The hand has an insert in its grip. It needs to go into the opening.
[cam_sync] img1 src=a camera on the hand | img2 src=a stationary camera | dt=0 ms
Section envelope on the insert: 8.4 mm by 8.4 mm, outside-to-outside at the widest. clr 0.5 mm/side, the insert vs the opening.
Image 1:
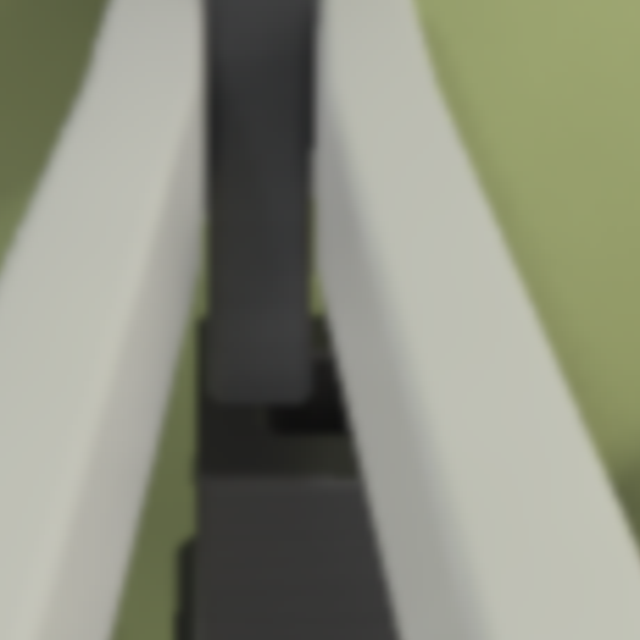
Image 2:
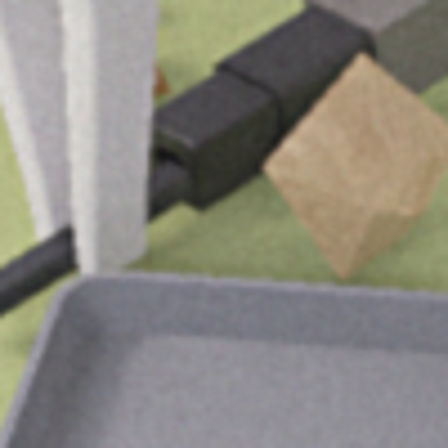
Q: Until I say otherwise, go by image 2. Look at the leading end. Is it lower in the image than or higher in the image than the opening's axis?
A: Lower
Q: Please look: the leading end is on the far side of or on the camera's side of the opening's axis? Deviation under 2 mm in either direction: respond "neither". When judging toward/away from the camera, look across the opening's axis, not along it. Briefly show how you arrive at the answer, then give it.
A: Image 2: leading end at (179, 180), opening at (170, 166)
Image 1: leading end at (258, 368), opening at (320, 392)
Let g be the gap along the axis, d the offset away from image 2's camera, and s the offset downward in image 2
s ≈ 3.9 mm
In image 2 it looks -0.1 mm out along the axis: 0.84 g + 0.54 d = -0.1
In image 1 it looks -5.1 mm across the axis (right is positive): 0.7 d - 0.71 s = -5.1
Solving: g = 2.0 mm, d = -3.3 mm
Answer: Camera's side
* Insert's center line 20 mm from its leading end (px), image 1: (259, 175)
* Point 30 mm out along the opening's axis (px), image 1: (328, 94)
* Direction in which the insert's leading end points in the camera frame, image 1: [0.03, 0.83, 0.55]
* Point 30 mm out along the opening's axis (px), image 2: (82, 221)
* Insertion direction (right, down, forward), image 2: [0.67, -0.56, 0.48]
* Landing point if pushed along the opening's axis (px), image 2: (185, 176)
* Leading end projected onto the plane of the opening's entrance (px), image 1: (258, 386)
